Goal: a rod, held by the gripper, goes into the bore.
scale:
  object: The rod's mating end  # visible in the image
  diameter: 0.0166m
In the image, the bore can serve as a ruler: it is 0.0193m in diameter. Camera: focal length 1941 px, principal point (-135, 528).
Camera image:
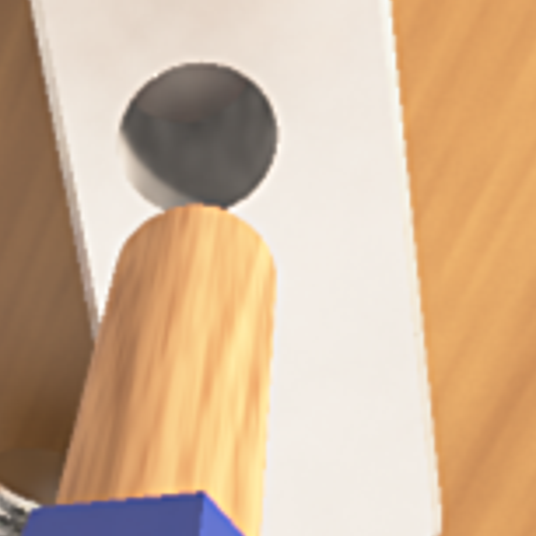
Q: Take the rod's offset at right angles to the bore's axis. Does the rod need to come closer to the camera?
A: Yes.
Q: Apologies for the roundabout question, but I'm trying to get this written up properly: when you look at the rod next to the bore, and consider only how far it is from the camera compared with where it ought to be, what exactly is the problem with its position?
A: It's too far from the camera
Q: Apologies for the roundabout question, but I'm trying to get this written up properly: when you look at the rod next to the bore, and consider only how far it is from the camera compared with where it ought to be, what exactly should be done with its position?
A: Move it closer to the camera
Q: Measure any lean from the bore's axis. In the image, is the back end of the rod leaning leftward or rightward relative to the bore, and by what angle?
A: Leftward, 6.0°
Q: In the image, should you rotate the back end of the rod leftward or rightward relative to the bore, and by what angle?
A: Rightward, 6.0°
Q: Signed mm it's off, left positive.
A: 2.2 mm
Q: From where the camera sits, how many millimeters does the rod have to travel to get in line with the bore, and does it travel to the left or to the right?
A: 2.2 mm, to the right
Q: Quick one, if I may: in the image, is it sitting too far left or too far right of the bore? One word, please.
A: left
